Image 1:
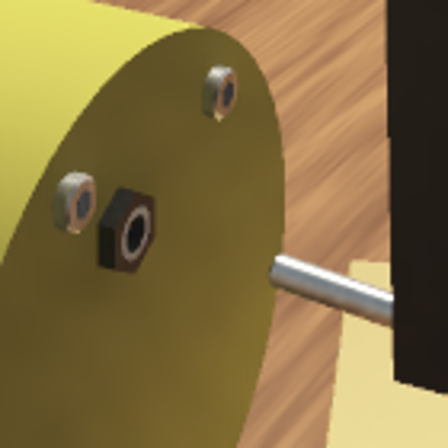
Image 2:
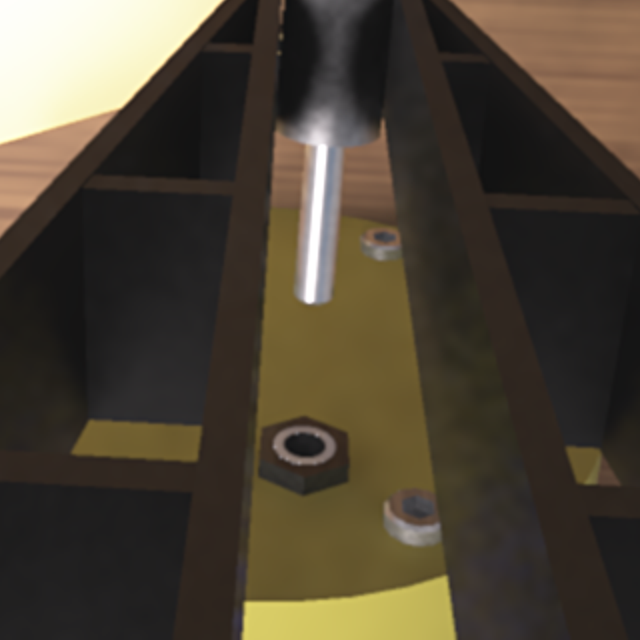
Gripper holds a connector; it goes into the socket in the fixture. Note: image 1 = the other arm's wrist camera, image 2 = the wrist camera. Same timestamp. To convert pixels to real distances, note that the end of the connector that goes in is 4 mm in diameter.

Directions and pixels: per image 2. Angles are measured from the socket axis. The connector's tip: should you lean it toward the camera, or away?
away
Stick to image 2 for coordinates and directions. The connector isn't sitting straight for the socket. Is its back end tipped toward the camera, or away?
Away
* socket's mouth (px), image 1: [135, 233]
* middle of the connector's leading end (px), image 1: [273, 268]
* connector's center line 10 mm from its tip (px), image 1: [351, 296]
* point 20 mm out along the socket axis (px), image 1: [289, 273]
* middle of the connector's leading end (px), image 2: [313, 299]
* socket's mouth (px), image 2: [304, 445]
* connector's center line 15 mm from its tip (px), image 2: [325, 159]
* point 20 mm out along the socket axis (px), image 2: [314, 281]
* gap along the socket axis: 17.9 mm
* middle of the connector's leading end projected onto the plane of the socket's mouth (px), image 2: [304, 445]
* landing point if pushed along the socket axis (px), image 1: [135, 233]
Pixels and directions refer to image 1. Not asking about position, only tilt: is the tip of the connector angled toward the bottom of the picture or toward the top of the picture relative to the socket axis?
up
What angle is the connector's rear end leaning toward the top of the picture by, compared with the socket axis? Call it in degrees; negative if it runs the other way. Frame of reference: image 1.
-5
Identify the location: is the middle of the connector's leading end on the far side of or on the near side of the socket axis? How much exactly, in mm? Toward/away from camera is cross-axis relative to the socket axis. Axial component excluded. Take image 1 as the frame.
0.0 mm
